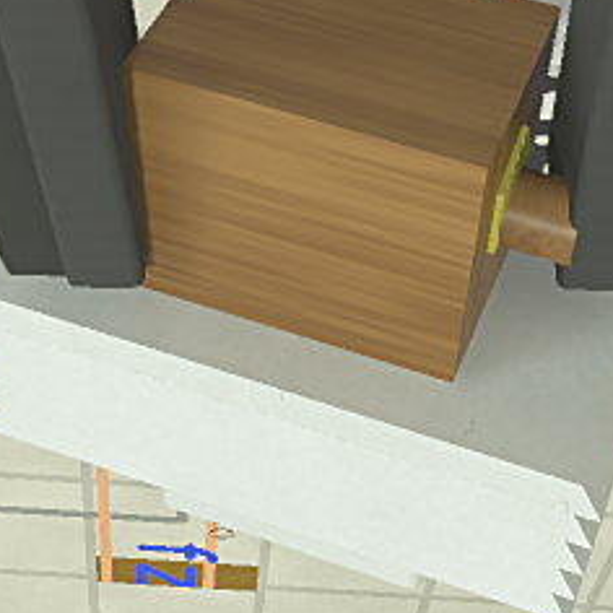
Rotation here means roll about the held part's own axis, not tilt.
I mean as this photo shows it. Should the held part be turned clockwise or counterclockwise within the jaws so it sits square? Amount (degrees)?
counterclockwise, 20 degrees

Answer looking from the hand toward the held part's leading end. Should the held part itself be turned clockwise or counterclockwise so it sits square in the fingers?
counterclockwise

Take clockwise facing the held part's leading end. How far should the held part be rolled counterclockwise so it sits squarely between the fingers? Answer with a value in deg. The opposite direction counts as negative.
-20

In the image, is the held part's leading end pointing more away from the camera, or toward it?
away
